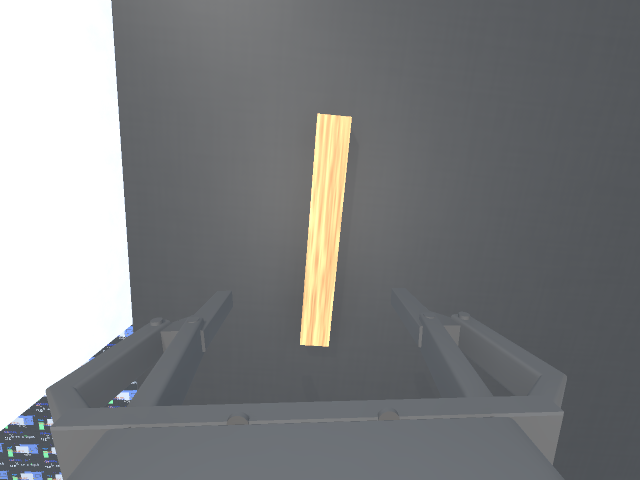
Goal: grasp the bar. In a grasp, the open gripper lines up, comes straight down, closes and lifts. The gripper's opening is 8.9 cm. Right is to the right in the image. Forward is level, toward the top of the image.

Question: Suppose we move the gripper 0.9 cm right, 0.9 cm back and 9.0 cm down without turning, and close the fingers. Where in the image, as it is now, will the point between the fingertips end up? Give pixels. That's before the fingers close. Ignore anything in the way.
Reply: [322, 264]

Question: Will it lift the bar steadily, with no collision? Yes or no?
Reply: Yes

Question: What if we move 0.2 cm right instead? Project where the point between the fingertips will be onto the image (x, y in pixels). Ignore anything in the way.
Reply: [316, 297]

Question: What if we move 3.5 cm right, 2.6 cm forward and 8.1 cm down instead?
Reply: [353, 227]

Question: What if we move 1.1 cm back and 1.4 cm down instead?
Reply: [312, 304]

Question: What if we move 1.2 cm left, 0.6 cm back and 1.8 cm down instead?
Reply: [293, 294]

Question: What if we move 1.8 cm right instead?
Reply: [344, 297]

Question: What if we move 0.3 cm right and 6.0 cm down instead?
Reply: [315, 265]

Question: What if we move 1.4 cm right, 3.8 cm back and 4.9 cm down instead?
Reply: [330, 317]
